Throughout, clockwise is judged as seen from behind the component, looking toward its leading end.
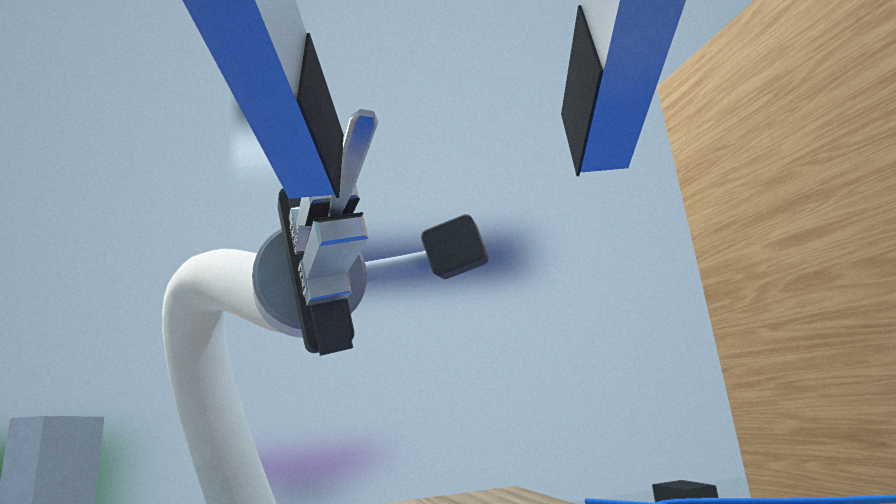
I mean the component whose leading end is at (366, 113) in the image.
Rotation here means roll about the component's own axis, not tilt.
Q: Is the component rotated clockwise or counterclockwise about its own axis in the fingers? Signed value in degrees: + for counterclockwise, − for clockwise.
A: 14.9
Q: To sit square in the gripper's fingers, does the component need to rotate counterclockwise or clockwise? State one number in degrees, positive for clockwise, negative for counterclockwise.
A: 14.9
